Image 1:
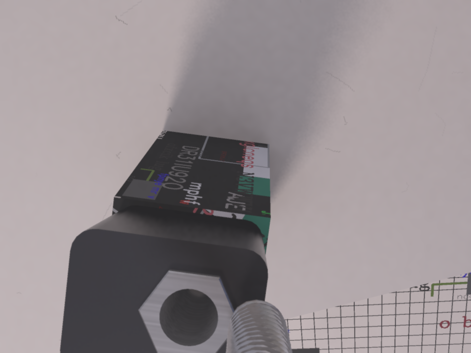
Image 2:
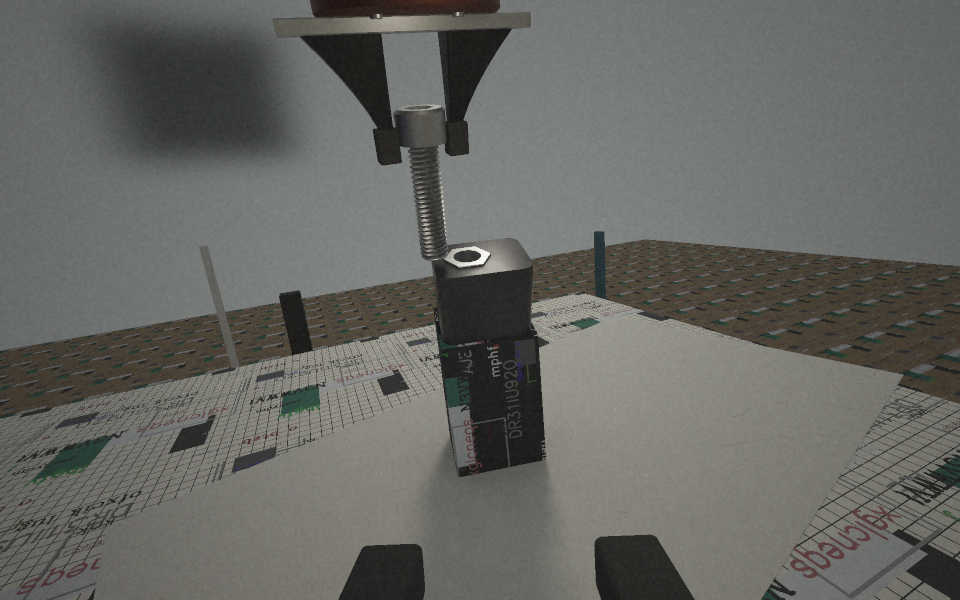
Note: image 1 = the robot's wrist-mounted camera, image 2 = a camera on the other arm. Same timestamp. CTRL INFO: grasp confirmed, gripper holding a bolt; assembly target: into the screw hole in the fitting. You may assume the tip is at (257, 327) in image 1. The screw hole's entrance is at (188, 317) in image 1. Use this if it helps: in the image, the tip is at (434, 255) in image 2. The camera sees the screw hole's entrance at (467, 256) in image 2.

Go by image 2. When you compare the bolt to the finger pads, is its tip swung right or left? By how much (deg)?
0.0°
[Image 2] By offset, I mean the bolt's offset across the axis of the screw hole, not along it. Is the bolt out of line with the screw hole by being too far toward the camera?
Yes
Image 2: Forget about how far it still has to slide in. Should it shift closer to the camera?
No
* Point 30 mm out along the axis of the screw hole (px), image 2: (464, 207)
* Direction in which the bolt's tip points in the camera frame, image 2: [0.04, 0.85, 0.53]
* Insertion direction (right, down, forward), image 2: [0.04, 0.85, 0.53]
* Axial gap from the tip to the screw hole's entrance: 3.7 mm
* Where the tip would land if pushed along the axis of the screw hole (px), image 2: (435, 261)
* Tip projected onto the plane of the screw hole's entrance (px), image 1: (256, 321)
